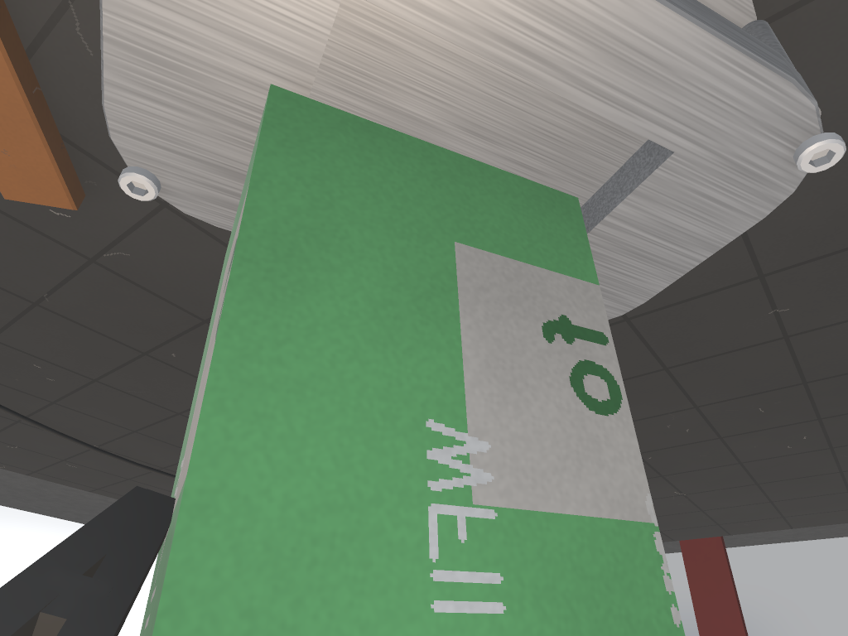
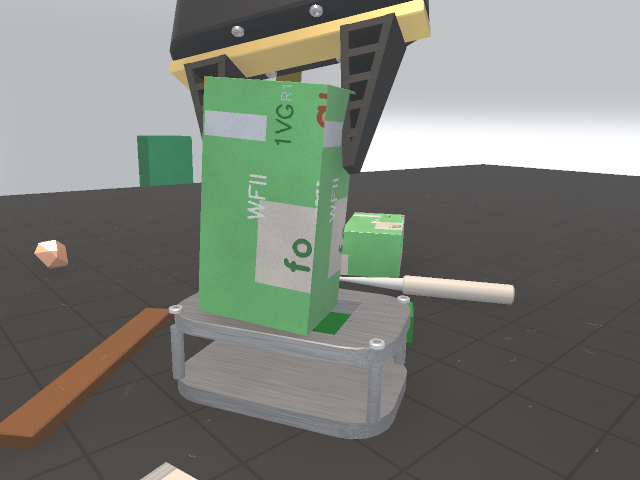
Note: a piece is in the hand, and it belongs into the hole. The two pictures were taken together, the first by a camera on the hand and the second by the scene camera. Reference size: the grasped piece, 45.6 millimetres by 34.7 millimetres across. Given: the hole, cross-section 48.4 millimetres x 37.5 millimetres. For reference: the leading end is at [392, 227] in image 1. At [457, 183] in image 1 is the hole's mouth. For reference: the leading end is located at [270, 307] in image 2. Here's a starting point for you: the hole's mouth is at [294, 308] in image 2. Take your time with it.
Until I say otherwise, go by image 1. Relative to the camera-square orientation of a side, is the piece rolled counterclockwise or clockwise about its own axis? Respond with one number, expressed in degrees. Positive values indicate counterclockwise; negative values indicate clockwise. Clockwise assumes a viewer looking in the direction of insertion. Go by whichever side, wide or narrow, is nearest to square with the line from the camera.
-22.1
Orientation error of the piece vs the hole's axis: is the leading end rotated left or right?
Left
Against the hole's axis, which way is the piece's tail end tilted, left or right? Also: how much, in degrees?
3.5° right
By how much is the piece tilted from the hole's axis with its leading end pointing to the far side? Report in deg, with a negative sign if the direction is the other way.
-1.2
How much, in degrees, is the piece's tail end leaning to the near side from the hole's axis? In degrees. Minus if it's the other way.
-1.2
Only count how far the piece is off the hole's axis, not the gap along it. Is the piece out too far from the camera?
Yes
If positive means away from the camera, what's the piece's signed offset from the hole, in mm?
+7 mm
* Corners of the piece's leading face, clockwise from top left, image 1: [270, 83], [577, 197], [465, 314], [225, 254]
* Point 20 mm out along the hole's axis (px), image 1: [457, 288]
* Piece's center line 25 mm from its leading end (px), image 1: [390, 368]
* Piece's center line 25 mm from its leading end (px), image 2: [274, 248]
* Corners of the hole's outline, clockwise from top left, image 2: [221, 315], [263, 288], [361, 302], [334, 334]
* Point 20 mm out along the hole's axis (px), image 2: [295, 263]
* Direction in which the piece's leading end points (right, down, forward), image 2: [-0.08, 0.97, 0.24]
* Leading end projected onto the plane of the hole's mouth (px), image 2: [270, 314]
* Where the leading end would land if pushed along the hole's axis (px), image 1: [393, 213]
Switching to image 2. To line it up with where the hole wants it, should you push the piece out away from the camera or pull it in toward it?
Push out
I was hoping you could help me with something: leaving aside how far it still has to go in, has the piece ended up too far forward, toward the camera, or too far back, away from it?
forward
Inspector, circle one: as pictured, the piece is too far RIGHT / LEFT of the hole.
Left
